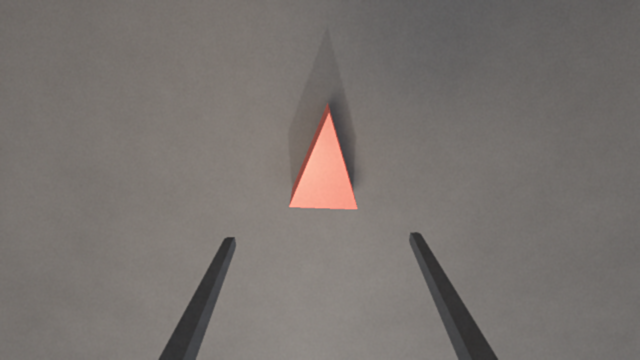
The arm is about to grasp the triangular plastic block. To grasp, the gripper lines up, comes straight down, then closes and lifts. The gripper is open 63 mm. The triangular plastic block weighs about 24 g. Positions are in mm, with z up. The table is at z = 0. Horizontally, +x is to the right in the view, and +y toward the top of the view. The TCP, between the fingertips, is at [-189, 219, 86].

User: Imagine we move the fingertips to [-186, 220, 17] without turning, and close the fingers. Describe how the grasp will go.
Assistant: It's held firmly, and lifts cleanly.

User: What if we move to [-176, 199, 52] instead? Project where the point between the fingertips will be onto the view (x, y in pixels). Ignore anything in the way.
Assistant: [348, 228]

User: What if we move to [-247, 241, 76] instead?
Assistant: [162, 173]

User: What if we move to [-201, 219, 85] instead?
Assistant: [289, 236]

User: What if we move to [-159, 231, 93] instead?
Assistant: [417, 221]

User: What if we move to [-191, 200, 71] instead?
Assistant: [318, 251]

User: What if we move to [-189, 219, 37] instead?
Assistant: [320, 178]

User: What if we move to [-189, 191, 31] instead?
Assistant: [320, 217]

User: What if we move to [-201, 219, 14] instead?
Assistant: [300, 160]
